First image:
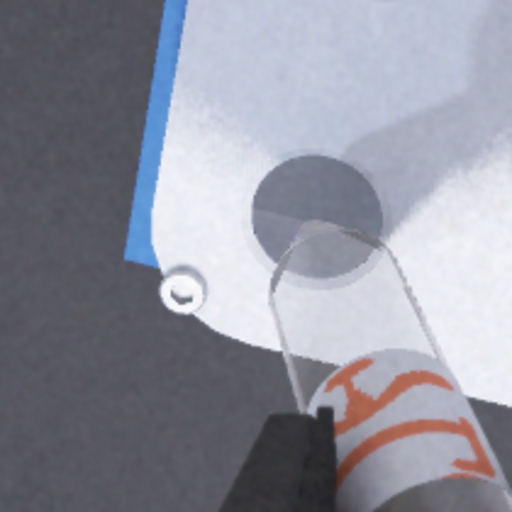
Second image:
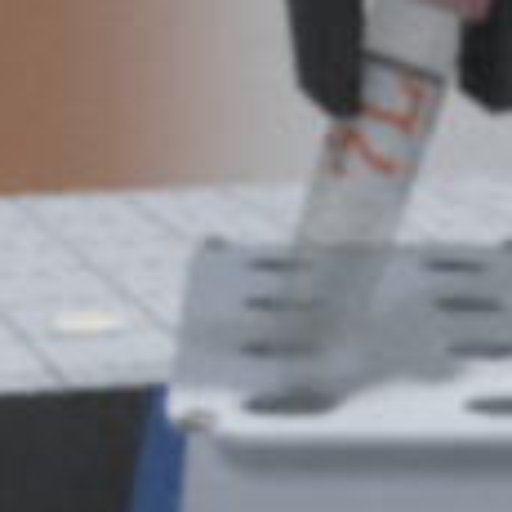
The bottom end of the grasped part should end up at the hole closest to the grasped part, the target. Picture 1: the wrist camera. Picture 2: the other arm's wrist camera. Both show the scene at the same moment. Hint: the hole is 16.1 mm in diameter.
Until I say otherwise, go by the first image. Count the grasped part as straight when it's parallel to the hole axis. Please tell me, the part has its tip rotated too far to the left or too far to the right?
Too far to the left.

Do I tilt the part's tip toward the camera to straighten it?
No.

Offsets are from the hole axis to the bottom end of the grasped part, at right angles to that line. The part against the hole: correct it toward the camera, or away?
toward the camera

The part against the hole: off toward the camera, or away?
away
